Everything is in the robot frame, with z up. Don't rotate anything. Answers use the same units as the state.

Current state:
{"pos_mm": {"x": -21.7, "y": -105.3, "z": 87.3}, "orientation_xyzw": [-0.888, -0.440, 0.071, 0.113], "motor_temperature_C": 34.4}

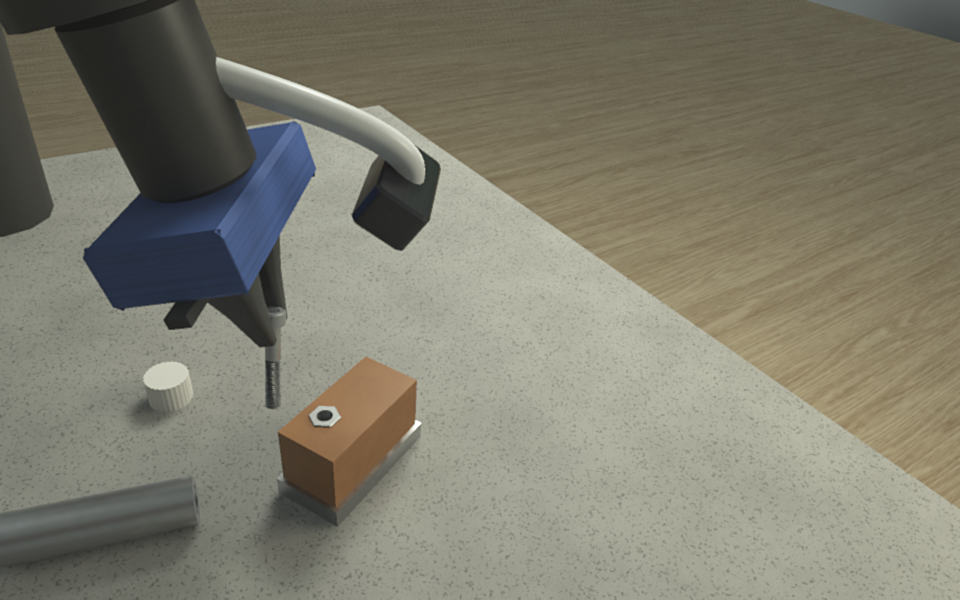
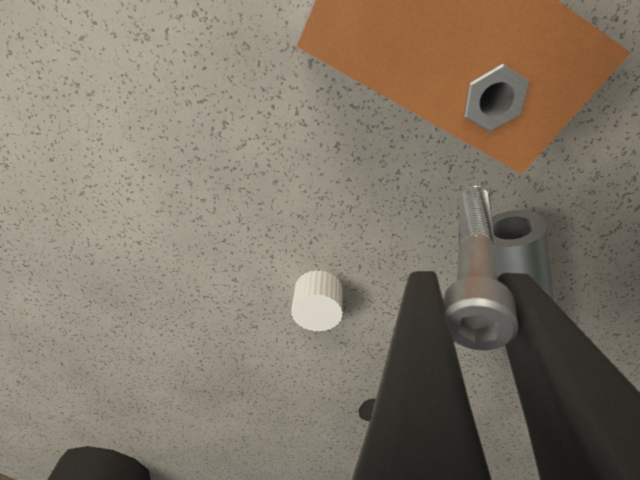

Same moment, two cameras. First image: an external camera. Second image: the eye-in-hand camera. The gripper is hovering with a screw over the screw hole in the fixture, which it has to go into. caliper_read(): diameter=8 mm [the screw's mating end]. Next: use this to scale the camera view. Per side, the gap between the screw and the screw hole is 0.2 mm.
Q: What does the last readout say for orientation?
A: [-0.888, -0.440, 0.071, 0.113]
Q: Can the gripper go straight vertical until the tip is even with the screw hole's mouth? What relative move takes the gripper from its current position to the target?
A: {"x": 0.0, "y": 0.0, "z": -3.1}
